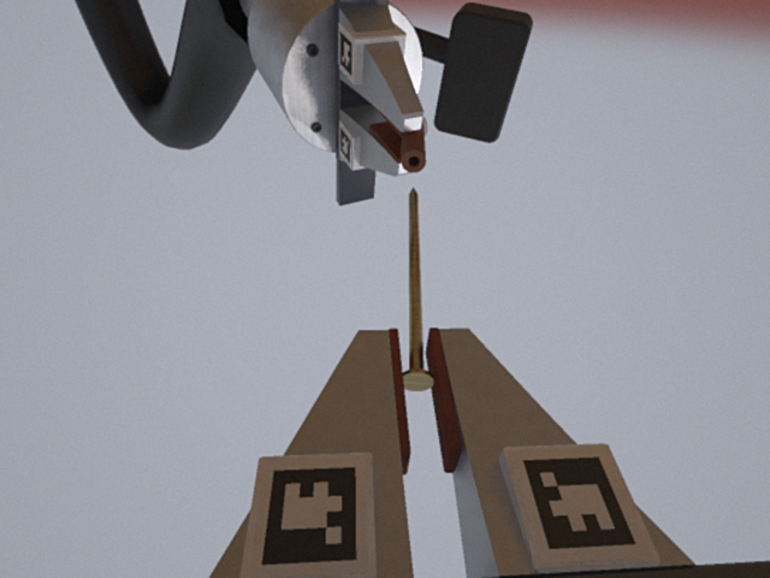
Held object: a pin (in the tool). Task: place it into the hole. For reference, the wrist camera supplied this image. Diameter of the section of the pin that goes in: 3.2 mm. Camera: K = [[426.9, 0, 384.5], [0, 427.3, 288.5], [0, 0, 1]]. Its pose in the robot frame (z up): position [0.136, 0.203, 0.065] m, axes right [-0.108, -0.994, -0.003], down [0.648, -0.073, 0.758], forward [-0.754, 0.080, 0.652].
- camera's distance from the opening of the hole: 16.4 cm

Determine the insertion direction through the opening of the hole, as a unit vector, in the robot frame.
[-0.99, 0.07, -0.07]
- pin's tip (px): [413, 187]

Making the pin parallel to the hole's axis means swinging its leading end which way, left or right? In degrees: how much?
0°
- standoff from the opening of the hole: 19.9 mm
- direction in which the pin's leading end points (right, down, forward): [0.04, -0.70, 0.71]
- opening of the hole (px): [413, 161]

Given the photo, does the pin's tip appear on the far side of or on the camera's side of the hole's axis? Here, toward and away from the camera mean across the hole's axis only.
camera's side

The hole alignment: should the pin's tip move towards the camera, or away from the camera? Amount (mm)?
away, 1.3 mm

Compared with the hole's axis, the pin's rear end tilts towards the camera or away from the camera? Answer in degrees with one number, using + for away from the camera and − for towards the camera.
0

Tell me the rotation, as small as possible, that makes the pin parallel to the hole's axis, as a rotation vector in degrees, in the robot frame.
[0, 0, 0]
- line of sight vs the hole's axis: 28°
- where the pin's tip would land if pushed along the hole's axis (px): [412, 158]

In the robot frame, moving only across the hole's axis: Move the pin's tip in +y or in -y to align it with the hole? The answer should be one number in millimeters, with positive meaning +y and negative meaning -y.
-0.4
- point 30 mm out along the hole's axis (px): [414, 208]
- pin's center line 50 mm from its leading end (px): [415, 295]

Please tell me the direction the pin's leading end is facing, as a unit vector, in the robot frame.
[-0.99, 0.07, -0.07]
